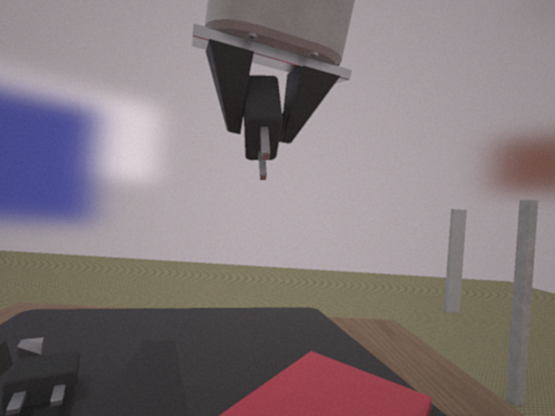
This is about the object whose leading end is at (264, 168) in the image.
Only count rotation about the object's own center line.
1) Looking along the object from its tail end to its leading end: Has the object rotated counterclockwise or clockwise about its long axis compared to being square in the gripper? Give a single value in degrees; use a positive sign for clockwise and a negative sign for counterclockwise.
14

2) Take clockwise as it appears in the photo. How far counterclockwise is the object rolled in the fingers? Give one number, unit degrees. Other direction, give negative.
14

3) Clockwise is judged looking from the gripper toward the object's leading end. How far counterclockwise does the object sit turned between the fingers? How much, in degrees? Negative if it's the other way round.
-14
